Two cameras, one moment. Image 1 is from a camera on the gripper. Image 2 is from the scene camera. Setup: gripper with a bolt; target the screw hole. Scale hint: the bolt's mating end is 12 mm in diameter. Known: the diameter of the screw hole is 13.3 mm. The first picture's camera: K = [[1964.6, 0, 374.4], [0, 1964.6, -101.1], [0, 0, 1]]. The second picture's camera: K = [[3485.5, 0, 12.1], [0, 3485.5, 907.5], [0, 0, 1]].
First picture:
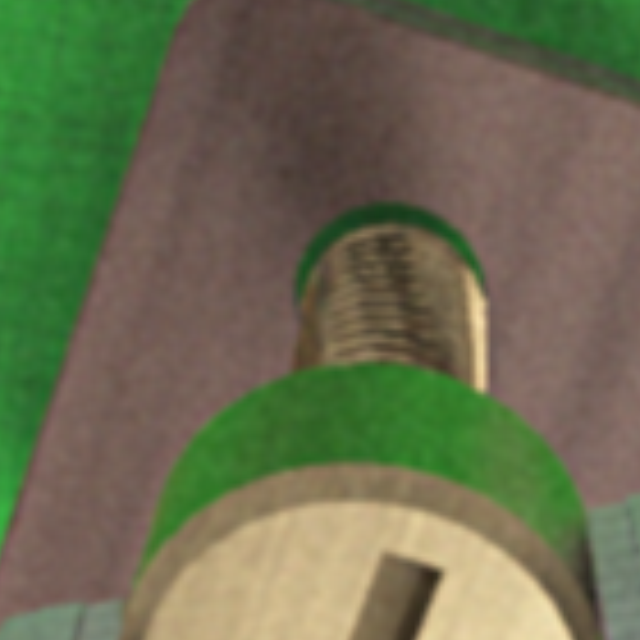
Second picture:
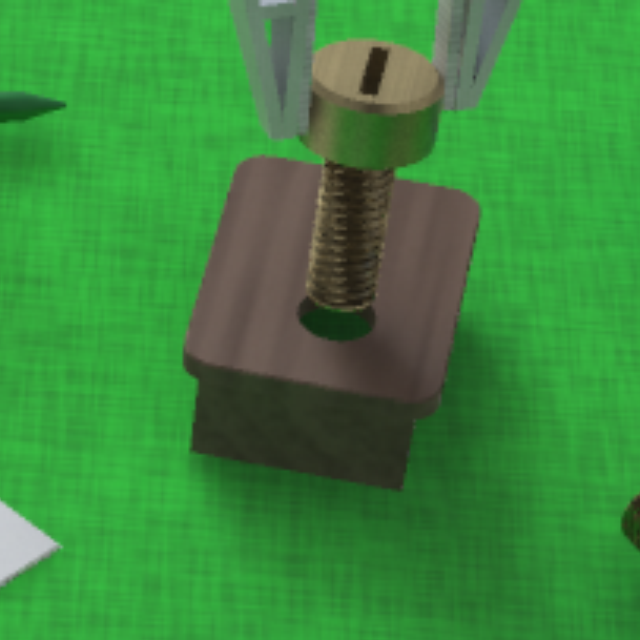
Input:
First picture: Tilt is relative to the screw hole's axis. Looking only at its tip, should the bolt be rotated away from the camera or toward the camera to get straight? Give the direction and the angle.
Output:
Away from the camera, 7°
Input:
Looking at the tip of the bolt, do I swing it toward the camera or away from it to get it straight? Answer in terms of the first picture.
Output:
Away
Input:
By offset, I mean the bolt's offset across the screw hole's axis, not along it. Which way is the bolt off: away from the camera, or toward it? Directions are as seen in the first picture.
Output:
toward
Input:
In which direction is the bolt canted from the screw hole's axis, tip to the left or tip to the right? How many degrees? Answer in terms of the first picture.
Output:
right, 2 degrees
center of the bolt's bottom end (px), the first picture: [393, 304]
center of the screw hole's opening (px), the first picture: [389, 295]
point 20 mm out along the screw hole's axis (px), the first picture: [386, 405]
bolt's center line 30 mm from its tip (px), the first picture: [371, 562]
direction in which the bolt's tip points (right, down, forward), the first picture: [0.05, -0.24, 0.97]
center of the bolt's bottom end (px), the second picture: [340, 294]
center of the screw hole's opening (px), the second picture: [336, 315]
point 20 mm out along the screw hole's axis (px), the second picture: [351, 219]
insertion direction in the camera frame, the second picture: [-0.05, 0.65, 0.76]
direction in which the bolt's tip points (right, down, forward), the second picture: [-0.07, 0.74, 0.67]
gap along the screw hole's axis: 5.5 mm
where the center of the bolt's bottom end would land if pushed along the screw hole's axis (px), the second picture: [336, 320]
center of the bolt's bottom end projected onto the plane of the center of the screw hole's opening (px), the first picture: [394, 277]
